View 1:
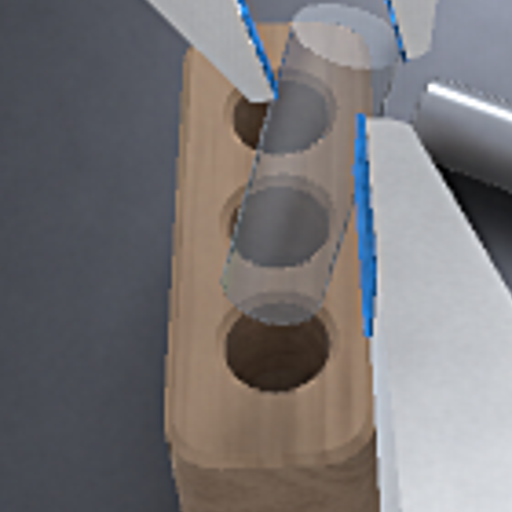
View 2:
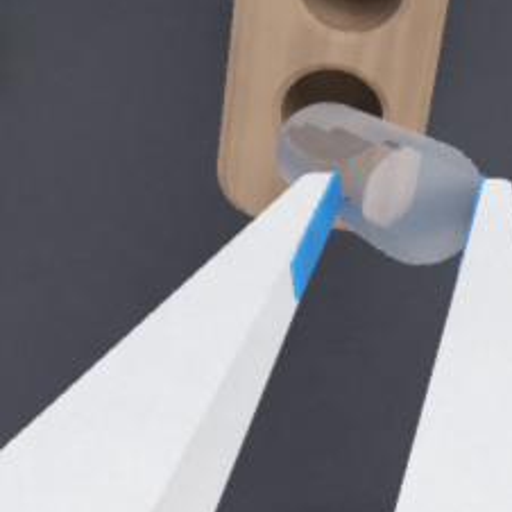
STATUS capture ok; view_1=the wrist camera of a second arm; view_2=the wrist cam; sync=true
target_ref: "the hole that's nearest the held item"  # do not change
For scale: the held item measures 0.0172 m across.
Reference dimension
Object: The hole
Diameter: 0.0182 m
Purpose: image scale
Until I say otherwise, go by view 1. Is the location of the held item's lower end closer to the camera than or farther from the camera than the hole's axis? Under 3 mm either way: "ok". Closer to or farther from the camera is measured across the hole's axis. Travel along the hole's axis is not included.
ok

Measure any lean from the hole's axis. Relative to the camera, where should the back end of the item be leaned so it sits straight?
Toward the camera

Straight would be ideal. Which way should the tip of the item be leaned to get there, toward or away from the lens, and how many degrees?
Away from the lens, 15°

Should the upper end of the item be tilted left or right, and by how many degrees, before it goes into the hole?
Left, 18 degrees

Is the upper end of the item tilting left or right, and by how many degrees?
Right, 18 degrees
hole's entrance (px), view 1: [276, 341]
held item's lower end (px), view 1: [271, 293]
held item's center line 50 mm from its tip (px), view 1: [345, 44]
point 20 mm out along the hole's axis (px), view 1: [268, 275]
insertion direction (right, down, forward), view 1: [0.02, 0.62, 0.78]
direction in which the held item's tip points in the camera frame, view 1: [-0.26, 0.79, 0.55]
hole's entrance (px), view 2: [331, 118]
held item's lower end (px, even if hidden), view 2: [326, 151]
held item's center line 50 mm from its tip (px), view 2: [421, 201]
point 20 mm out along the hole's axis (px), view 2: [324, 159]
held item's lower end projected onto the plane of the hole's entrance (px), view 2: [332, 120]
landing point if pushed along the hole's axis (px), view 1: [277, 343]

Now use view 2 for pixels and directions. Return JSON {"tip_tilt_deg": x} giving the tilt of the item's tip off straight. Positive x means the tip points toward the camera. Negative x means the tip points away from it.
{"tip_tilt_deg": -17}

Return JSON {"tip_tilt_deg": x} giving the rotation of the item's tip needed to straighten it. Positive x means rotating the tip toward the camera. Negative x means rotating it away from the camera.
{"tip_tilt_deg": 17}
